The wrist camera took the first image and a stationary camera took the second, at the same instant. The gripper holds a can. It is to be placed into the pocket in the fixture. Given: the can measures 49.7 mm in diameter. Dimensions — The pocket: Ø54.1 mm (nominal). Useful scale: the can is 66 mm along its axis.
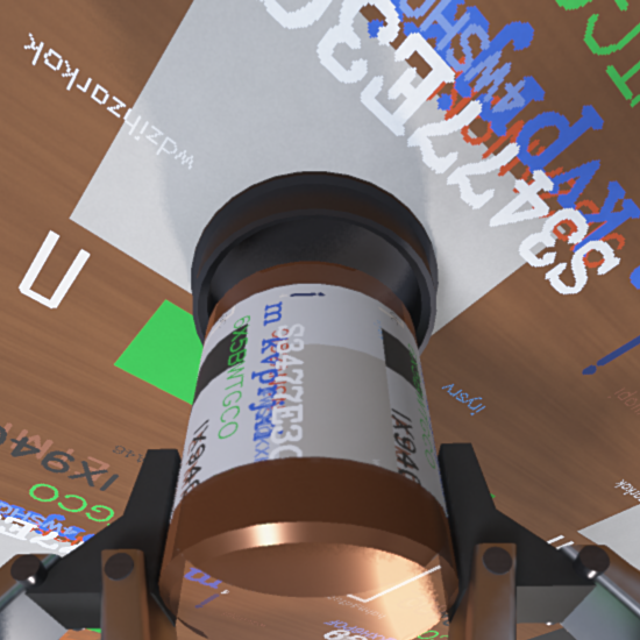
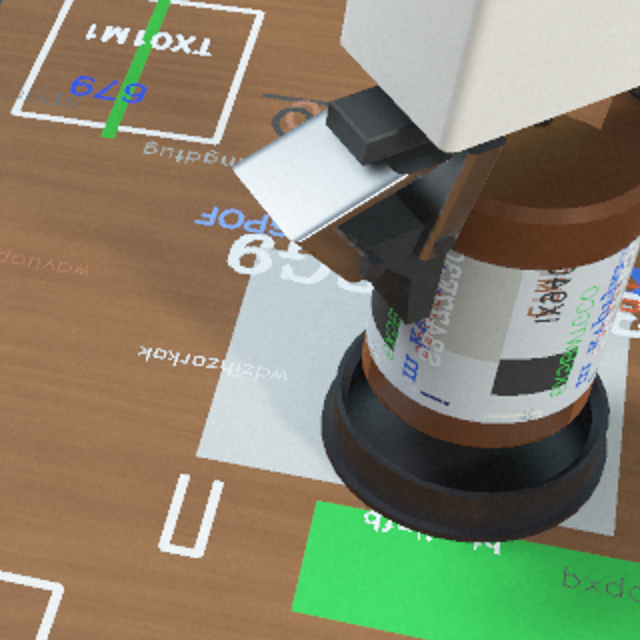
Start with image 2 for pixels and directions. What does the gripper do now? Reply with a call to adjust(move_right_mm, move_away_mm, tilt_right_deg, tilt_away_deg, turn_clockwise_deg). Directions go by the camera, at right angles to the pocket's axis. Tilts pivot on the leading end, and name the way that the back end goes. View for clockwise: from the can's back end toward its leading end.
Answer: adjust(0.6, 0.6, 0, 0, 0)
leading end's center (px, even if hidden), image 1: (310, 345)
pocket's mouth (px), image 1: (314, 321)
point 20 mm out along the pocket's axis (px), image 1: (314, 377)
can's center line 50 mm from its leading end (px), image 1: (309, 526)
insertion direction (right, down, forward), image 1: [0.00, -0.75, 0.66]
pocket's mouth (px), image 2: (470, 395)
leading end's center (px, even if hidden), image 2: (474, 369)
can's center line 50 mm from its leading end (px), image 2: (518, 194)
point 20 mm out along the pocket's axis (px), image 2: (486, 332)
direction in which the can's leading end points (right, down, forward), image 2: [0.04, 0.64, 0.77]
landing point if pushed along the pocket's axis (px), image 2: (467, 396)
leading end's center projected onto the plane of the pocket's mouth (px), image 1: (310, 322)
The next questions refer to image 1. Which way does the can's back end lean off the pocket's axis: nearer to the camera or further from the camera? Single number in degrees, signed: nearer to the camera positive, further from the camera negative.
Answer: 0
